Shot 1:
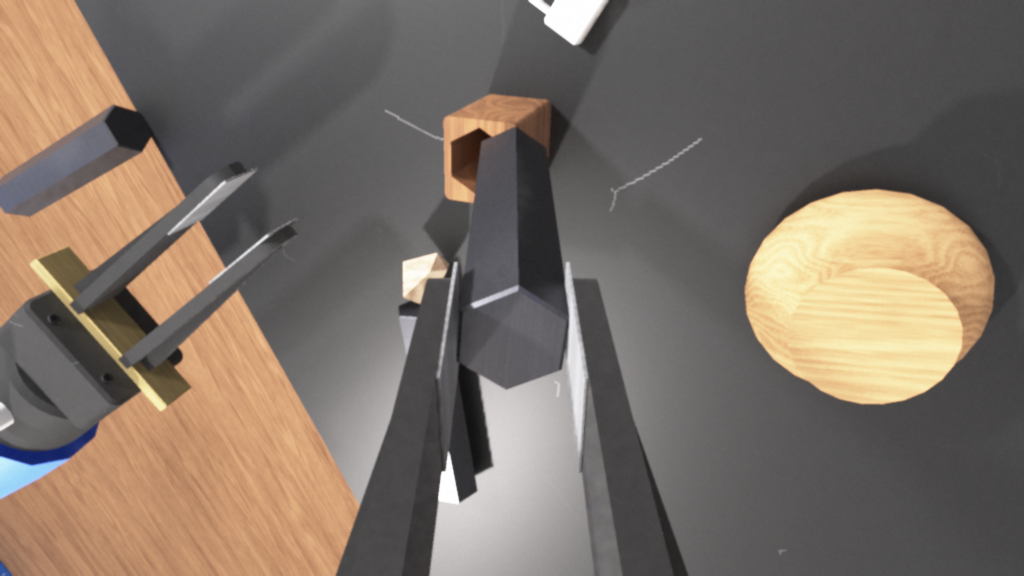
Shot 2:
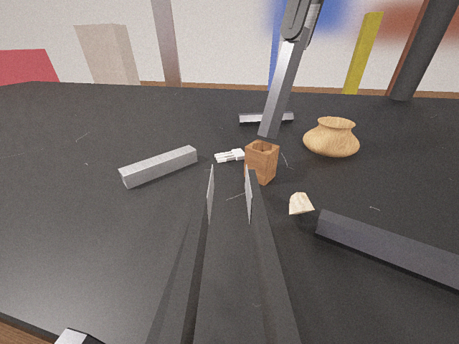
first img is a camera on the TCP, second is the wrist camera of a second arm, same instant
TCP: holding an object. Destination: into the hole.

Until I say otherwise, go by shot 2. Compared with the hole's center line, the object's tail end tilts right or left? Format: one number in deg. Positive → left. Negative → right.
-11

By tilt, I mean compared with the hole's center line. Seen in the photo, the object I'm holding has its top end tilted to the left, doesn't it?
No

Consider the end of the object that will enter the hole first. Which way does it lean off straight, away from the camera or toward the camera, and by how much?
Toward the camera, 17°
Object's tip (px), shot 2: (266, 137)
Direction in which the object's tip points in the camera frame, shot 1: [0.00, -0.49, 0.87]
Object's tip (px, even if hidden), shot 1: (512, 161)
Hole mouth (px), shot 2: (262, 146)

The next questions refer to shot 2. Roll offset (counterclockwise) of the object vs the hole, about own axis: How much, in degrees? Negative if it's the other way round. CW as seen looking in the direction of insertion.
-4
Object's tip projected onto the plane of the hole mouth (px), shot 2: (265, 141)
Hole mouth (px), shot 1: (479, 163)
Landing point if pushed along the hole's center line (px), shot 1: (517, 157)
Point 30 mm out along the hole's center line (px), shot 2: (264, 121)
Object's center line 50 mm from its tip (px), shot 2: (279, 93)

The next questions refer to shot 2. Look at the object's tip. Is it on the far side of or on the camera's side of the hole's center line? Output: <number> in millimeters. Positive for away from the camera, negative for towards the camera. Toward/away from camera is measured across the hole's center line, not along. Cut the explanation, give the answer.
14.5

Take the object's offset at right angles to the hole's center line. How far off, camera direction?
14.5 mm too far from the camera.
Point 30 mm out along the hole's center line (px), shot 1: (444, 188)
